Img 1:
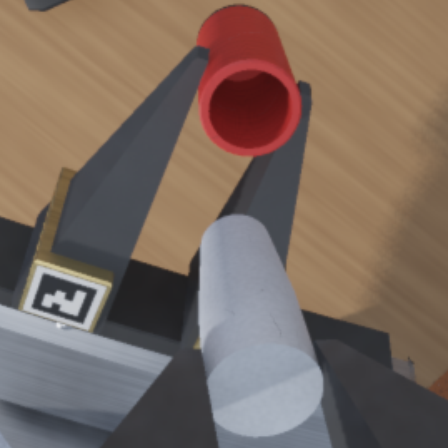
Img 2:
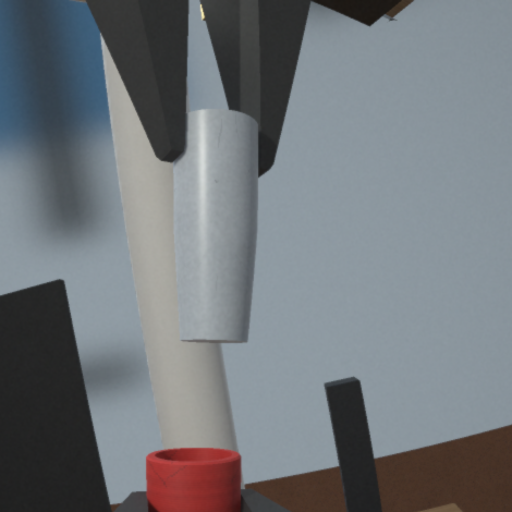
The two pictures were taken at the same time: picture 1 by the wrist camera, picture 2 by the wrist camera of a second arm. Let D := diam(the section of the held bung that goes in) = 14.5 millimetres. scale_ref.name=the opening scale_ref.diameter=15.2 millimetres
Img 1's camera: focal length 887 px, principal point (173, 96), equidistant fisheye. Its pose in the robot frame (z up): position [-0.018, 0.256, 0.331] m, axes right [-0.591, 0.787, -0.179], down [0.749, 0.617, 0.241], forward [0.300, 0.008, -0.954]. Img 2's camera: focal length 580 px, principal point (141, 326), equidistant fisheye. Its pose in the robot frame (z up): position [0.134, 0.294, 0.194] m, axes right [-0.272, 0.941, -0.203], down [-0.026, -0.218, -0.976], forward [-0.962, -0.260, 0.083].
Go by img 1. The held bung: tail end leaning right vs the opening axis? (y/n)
Yes

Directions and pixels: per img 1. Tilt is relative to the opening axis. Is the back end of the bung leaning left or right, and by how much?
Right, 3°
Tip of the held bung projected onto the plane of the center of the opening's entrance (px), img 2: (215, 469)
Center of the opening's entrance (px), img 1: (250, 109)
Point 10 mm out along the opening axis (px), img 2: (193, 404)
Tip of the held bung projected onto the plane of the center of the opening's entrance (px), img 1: (229, 188)

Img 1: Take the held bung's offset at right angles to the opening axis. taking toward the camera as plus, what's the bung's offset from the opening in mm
-15 mm
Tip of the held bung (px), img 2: (213, 341)
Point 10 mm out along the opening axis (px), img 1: (254, 130)
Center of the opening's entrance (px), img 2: (193, 454)
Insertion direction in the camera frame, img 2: [0.01, 1.00, -0.05]
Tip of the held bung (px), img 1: (235, 245)
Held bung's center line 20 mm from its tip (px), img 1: (248, 312)
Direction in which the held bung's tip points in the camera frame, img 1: [-0.03, -0.34, 0.94]
